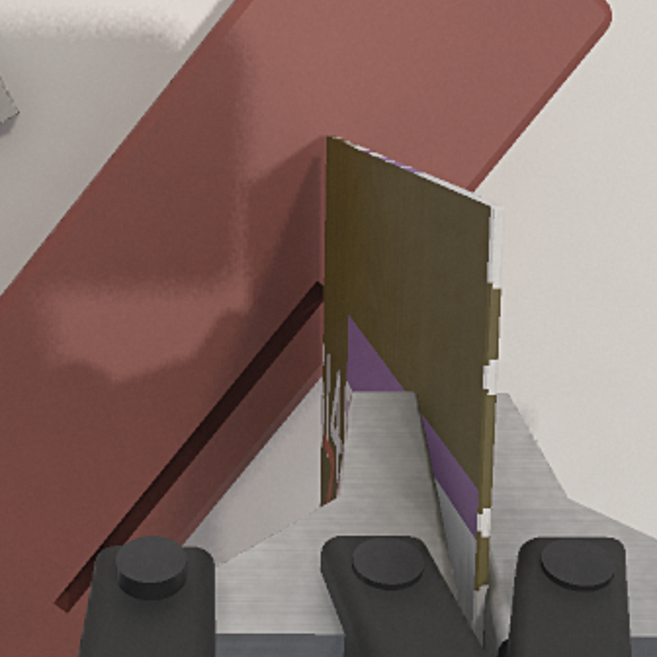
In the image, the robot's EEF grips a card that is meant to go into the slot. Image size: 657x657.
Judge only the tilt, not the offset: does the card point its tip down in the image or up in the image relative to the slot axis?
Up
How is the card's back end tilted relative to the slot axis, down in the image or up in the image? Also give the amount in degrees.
Down, 3°
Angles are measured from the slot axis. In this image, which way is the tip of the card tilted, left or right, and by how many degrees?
Right, 2 degrees
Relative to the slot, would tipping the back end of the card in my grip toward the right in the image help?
Yes
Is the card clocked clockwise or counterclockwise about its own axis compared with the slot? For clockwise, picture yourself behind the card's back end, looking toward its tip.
Counterclockwise
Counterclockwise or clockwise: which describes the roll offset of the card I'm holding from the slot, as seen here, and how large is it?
Counterclockwise, 39°.
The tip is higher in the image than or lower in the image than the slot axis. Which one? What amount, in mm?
Higher, 14.0 mm
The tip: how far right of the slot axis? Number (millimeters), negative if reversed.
17.5
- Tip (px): (326, 346)
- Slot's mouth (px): (190, 449)
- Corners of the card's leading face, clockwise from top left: (326, 146), (333, 146), (326, 534), (319, 534)
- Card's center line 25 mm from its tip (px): (352, 393)
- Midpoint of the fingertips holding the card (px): (422, 474)
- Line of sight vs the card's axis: 14°
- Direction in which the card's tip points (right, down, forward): [-0.03, -0.21, 0.98]
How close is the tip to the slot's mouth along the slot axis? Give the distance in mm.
Unclear from nearly end-on: roughly 0 to 6 mm. A look from the side would settle it.
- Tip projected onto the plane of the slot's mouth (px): (323, 343)
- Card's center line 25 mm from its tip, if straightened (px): (361, 382)
